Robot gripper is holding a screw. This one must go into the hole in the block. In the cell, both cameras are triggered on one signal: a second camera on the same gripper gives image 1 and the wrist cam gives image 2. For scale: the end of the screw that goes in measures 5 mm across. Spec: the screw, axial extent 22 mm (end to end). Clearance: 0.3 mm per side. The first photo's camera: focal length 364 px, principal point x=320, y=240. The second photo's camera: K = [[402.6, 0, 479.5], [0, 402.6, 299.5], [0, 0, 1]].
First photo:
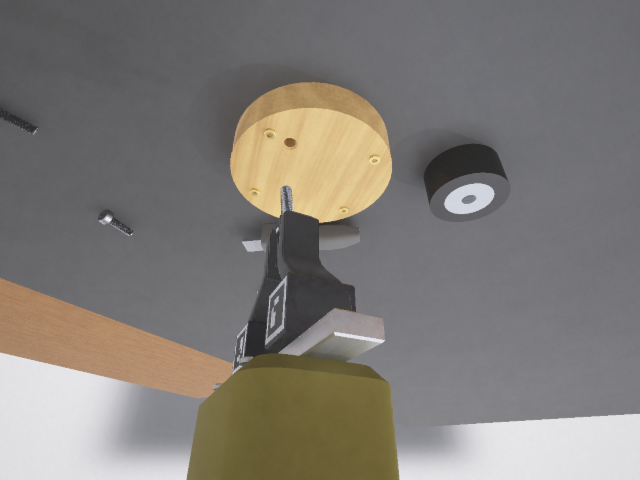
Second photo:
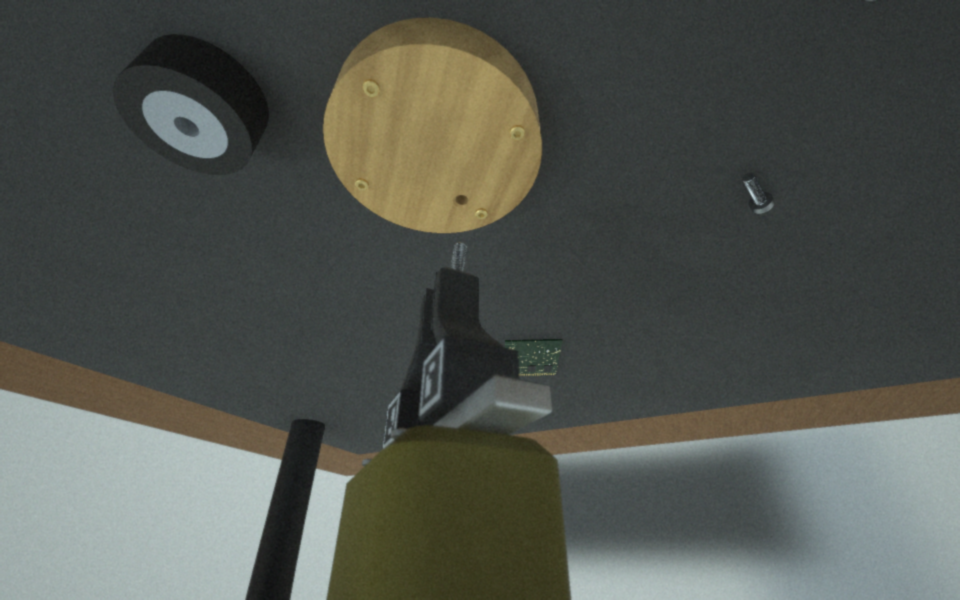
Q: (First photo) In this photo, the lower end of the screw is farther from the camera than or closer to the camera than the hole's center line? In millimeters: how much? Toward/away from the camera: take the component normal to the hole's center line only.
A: Farther, 1.3 mm
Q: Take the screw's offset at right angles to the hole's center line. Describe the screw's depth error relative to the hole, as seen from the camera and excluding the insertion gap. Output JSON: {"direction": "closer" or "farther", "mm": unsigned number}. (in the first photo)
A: {"direction": "farther", "mm": 1.3}
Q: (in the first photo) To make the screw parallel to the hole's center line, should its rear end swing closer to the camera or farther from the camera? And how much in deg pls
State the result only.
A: Farther, 1 deg
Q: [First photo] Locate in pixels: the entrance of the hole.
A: x=289, y=143
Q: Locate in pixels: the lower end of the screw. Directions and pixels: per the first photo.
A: x=286, y=189
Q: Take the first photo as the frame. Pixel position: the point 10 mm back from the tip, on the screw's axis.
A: x=286, y=207
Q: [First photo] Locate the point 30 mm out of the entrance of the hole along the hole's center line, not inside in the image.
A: x=286, y=193
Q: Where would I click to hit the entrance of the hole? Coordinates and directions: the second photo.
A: x=461, y=201
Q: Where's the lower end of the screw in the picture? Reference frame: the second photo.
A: x=460, y=246
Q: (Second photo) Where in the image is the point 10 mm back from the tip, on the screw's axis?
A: x=457, y=266
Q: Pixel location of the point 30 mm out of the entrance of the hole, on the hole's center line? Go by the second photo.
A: x=458, y=255
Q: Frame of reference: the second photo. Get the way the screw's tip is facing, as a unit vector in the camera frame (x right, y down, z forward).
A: [0.09, -0.83, 0.55]
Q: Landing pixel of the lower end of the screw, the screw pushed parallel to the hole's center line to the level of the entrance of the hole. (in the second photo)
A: x=463, y=199
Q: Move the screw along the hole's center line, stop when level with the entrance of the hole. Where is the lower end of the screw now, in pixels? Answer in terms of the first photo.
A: x=288, y=145
